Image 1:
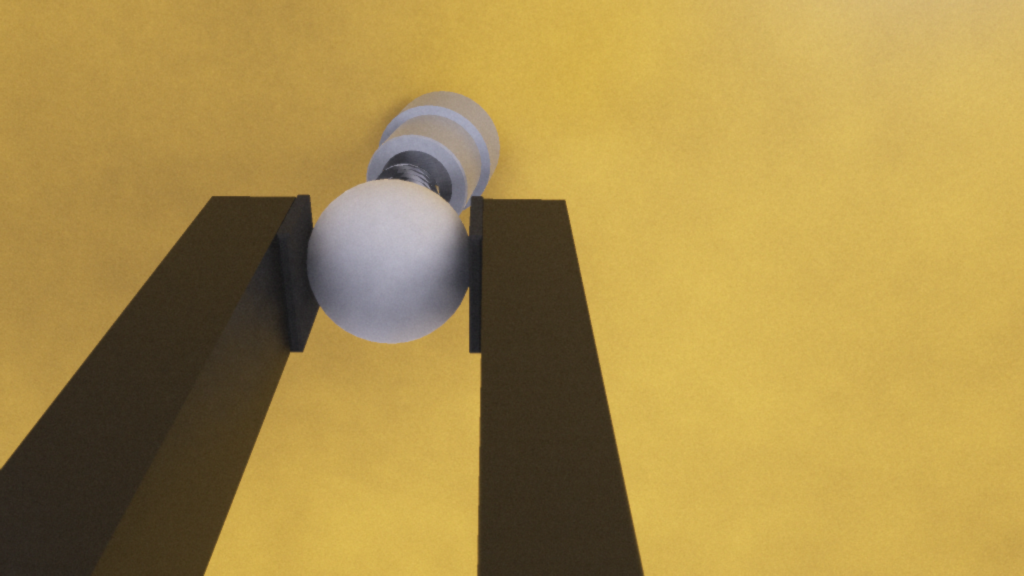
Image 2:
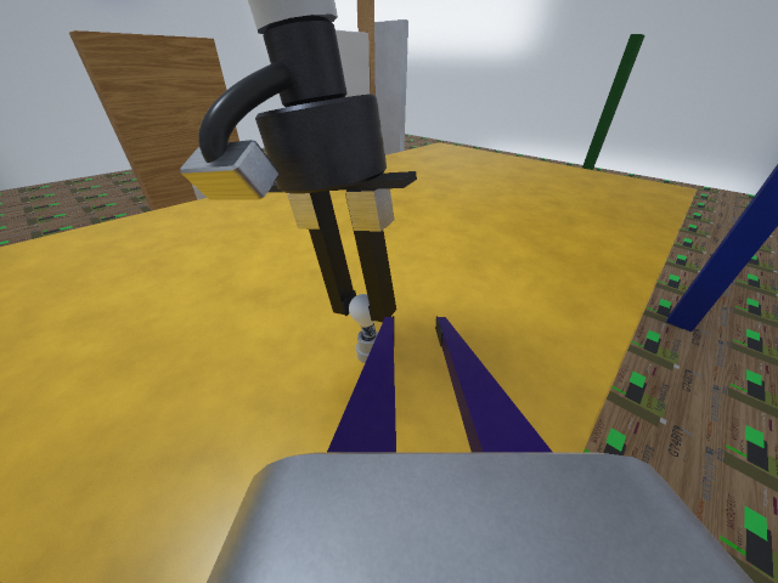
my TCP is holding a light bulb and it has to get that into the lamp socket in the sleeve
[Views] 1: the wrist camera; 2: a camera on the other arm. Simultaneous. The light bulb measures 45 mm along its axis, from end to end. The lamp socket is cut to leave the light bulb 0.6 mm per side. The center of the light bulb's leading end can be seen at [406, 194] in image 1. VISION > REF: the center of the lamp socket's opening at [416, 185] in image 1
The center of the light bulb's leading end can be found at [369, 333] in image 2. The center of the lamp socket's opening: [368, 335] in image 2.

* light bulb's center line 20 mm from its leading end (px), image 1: [396, 235]
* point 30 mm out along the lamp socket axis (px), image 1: [371, 246]
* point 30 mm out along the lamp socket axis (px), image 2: [367, 313]
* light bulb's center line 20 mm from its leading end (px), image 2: [365, 317]
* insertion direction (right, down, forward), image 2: [-0.01, 0.81, 0.59]
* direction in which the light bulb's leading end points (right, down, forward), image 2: [0.15, 0.85, 0.51]
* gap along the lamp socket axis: 3 mm
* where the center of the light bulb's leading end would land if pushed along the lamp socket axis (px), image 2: [369, 335]
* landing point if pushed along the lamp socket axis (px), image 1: [410, 188]
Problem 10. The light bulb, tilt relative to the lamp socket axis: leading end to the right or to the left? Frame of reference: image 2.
right
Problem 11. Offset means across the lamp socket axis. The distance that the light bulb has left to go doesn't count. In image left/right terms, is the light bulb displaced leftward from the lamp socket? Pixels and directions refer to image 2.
No
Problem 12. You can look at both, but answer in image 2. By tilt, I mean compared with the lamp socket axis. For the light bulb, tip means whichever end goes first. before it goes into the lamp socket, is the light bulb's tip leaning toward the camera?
yes
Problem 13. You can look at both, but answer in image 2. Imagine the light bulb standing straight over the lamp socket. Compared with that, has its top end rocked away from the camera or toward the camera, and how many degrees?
Away from the camera, 6 degrees.
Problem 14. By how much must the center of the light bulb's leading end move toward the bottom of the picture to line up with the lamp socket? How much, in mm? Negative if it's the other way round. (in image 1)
-1
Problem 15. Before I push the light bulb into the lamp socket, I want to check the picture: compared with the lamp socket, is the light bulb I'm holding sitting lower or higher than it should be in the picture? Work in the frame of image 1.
lower
